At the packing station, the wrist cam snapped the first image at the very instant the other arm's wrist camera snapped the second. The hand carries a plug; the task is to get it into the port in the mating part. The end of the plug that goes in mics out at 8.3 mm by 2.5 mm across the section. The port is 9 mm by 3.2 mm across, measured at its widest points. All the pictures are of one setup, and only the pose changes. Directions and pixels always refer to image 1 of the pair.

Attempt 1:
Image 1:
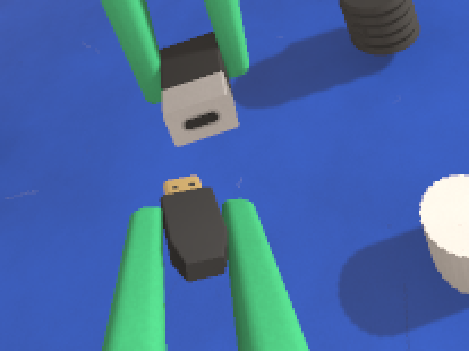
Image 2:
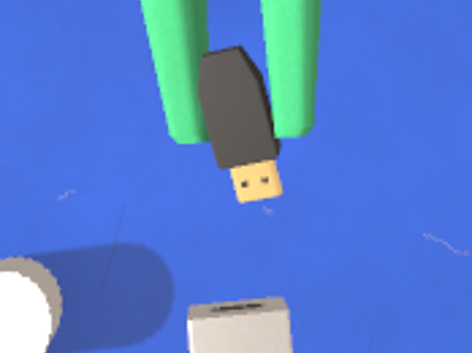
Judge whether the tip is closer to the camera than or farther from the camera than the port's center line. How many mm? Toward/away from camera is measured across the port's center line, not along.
Closer, 2 mm
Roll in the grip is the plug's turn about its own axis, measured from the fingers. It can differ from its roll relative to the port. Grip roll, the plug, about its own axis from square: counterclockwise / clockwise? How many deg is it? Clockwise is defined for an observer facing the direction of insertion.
Counterclockwise, 1 degree
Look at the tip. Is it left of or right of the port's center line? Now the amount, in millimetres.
Left, 6 mm
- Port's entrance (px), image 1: (201, 120)

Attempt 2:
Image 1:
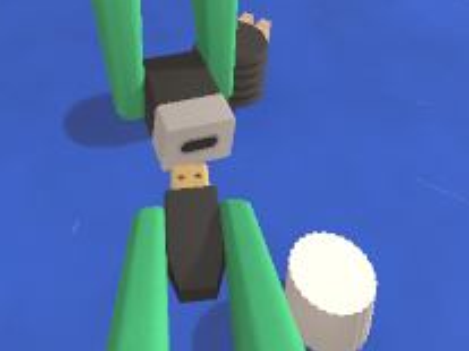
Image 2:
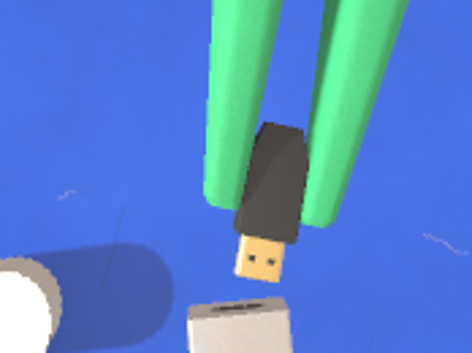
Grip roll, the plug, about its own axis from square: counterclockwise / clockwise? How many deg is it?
0 degrees
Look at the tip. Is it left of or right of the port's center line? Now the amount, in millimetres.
Left, 4 mm
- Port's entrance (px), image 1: (199, 144)

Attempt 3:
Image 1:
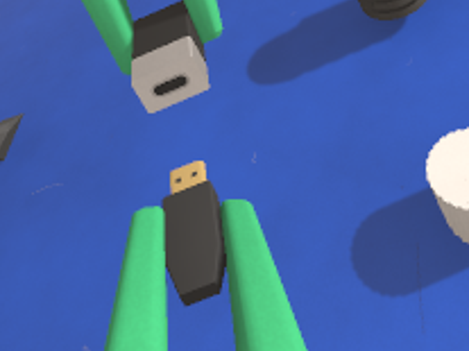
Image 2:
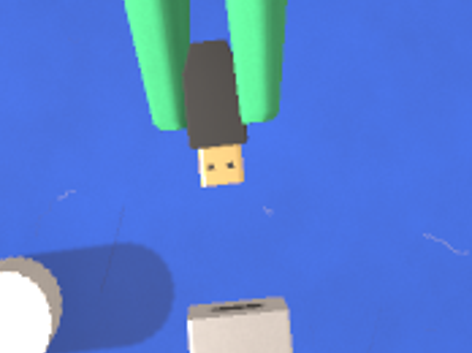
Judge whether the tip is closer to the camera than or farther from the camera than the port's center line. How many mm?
Farther, 5 mm
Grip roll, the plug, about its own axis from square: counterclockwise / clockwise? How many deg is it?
Counterclockwise, 19 degrees
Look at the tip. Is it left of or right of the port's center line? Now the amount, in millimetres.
Right, 3 mm
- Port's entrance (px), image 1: (170, 85)

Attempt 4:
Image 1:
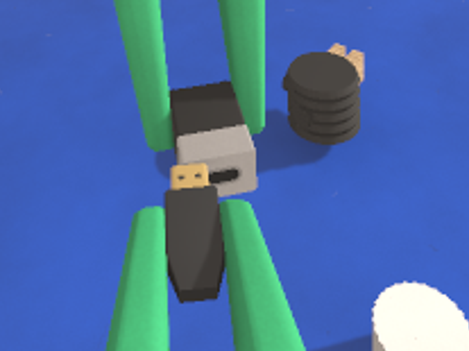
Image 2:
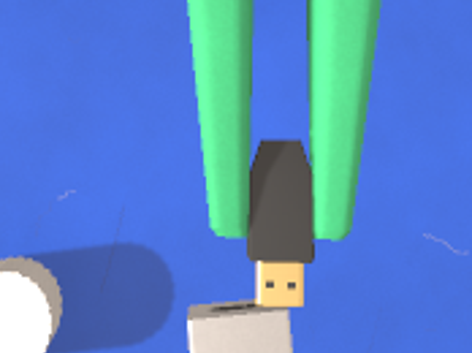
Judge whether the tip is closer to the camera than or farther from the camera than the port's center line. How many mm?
Closer, 6 mm
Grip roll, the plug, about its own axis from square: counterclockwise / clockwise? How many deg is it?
0 degrees
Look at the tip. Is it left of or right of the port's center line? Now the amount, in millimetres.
Left, 6 mm
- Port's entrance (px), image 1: (220, 176)

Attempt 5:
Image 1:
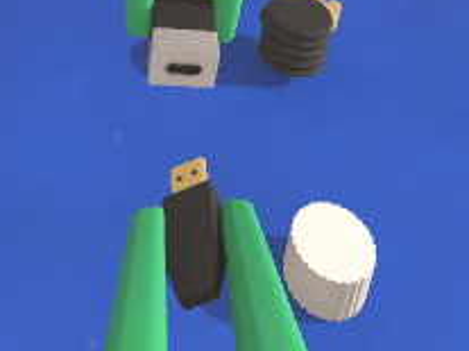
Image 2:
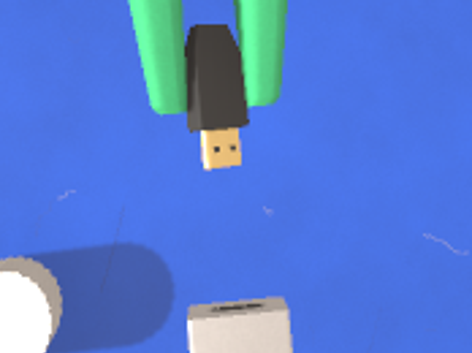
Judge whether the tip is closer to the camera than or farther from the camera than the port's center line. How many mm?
Farther, 5 mm
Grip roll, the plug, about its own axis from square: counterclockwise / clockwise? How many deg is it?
Counterclockwise, 23 degrees
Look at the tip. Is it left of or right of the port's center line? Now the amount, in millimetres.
0 mm
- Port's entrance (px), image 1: (184, 69)

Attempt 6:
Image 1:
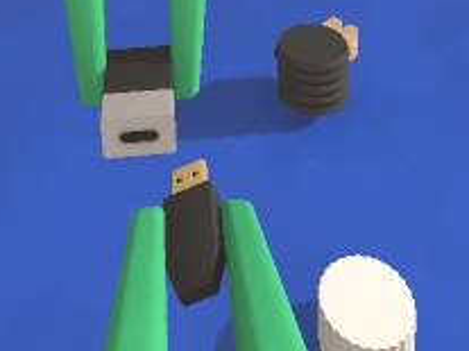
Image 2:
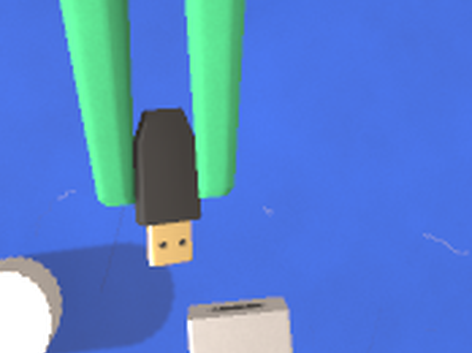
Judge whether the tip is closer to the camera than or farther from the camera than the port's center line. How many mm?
Farther, 2 mm
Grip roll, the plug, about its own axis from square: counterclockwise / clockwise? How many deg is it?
Counterclockwise, 23 degrees
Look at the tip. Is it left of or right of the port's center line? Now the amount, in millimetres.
Right, 11 mm
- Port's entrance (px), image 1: (138, 136)
